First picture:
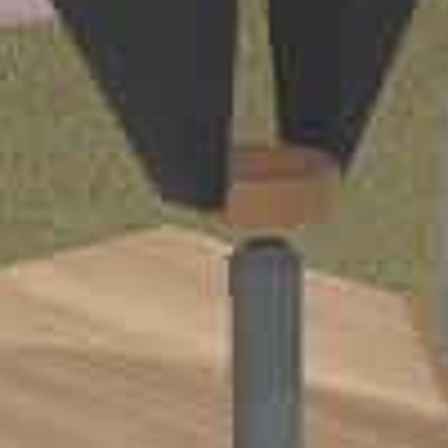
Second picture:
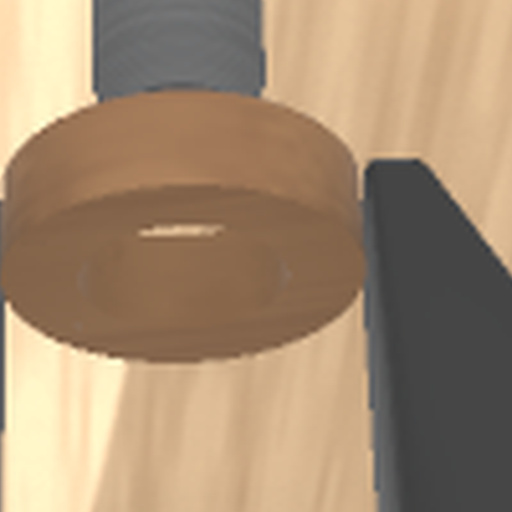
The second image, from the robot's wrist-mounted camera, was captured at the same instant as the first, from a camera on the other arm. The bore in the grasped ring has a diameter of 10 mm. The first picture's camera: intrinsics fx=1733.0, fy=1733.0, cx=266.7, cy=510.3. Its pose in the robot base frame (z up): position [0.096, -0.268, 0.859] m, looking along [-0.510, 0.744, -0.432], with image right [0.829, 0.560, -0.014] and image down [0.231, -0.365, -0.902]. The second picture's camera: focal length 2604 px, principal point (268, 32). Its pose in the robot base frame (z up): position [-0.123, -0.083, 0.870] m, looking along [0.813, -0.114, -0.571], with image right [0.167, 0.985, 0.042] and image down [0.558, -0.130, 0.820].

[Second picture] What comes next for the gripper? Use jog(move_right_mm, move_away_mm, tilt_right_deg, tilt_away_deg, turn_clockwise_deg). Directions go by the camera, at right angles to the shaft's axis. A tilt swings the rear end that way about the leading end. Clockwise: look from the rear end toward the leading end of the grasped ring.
jog(0.0, 0.3, 0, 0, 0)
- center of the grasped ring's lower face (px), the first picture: (263, 206)
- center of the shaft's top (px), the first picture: (265, 243)
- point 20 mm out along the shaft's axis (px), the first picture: (262, 73)
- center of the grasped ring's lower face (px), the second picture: (181, 184)
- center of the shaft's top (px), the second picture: (179, 111)
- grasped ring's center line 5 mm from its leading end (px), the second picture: (183, 273)
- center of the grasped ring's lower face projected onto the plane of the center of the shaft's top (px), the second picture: (179, 108)
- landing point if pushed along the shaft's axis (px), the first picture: (263, 243)
